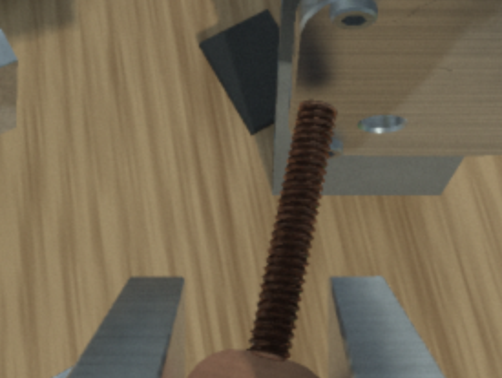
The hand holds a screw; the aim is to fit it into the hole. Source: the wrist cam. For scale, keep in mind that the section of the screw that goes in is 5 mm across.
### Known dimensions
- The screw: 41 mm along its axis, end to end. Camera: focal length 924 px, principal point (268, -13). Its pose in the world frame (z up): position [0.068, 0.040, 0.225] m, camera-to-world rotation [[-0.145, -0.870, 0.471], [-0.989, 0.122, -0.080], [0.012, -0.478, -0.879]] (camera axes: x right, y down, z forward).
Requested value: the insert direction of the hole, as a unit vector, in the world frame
[0.99, -0.14, 0.00]
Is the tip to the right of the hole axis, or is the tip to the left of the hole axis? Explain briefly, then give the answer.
Tip at (318, 107), hole at (382, 124)
Gap along the axis ≈ 1.6 mm
Pushed straight in, it lands at (318, 95)
Its miss has a component of 63.1 px left
Scale that way ≈ 7.8 px/mm
Offset = 63.1 / 7.8 = 8.1 mm
So: left
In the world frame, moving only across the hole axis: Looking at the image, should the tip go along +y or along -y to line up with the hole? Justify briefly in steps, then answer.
Move right ≈ 8.1 mm, along [-0.14, -0.98, 0.11]
Move to the far side ≈ 11.3 mm, along [-0.02, -0.11, -0.99]
y: 8.1 × -0.98 + 11.3 × -0.11 = -9.2 mm
So: -y
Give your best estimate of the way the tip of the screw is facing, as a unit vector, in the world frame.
[0.94, -0.35, -0.01]
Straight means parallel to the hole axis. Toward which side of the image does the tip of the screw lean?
Right
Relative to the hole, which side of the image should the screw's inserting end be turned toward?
Left
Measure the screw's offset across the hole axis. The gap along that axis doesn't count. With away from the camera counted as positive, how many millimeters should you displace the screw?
11.3 mm
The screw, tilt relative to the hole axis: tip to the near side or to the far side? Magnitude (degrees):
far side, 2°
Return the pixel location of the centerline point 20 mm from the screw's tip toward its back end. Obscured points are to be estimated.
(285, 270)
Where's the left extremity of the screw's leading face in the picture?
(299, 104)
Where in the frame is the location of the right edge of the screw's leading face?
(337, 110)
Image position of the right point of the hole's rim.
(404, 123)
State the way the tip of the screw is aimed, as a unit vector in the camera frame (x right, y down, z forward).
[0.21, -0.85, 0.48]
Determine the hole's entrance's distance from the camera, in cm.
12.6 cm
